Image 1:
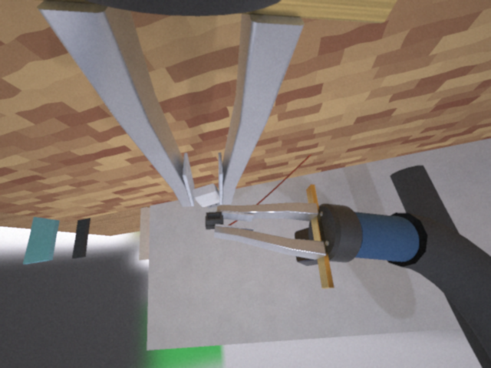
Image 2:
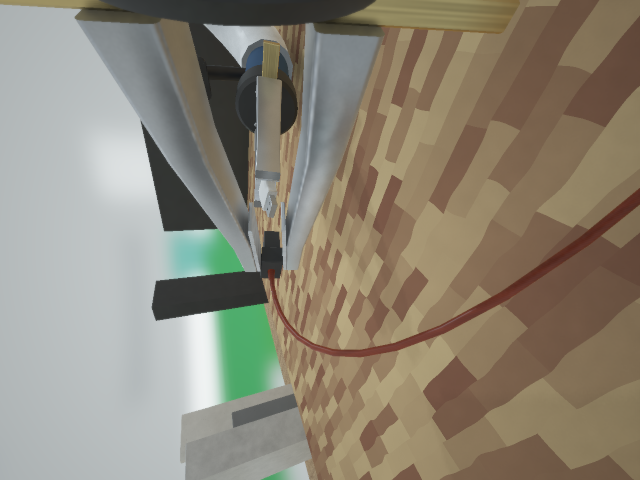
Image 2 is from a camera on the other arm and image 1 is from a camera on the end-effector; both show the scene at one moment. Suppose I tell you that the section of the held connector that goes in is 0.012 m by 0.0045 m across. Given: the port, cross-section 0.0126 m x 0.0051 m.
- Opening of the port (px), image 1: (214, 216)
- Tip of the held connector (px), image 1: (214, 204)
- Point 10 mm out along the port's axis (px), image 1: (213, 212)
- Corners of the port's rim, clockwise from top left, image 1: (207, 214), (220, 213), (220, 217), (208, 218)
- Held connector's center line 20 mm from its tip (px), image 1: (209, 197)
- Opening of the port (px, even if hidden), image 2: (270, 239)
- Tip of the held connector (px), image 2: (272, 211)
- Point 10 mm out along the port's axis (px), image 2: (270, 227)
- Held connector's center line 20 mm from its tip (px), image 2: (268, 195)
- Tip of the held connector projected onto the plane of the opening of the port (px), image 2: (273, 238)
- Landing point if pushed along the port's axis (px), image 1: (215, 214)

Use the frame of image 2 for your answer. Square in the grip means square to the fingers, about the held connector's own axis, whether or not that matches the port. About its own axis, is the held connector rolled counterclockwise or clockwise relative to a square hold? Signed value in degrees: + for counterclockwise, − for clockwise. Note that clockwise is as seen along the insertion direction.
12

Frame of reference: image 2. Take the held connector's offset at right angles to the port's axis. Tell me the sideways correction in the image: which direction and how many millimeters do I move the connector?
Left, 1.7 mm

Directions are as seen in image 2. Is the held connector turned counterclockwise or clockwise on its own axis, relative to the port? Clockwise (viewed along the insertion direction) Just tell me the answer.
Counterclockwise

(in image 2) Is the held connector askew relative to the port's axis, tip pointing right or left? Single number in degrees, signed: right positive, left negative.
9

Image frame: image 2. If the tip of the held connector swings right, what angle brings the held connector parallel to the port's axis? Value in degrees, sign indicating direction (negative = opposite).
-9

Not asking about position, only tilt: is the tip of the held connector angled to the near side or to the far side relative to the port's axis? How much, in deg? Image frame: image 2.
10 deg to the near side

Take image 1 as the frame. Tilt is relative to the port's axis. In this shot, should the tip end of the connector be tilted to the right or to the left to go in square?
It should be tilted to the left.

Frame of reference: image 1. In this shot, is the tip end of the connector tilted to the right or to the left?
It's tilted to the right.

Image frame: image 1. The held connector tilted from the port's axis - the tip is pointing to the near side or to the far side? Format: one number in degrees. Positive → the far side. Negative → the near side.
8

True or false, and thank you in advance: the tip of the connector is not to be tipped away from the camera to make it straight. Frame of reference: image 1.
True

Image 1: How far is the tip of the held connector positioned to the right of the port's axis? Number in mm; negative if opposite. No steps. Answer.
1.2
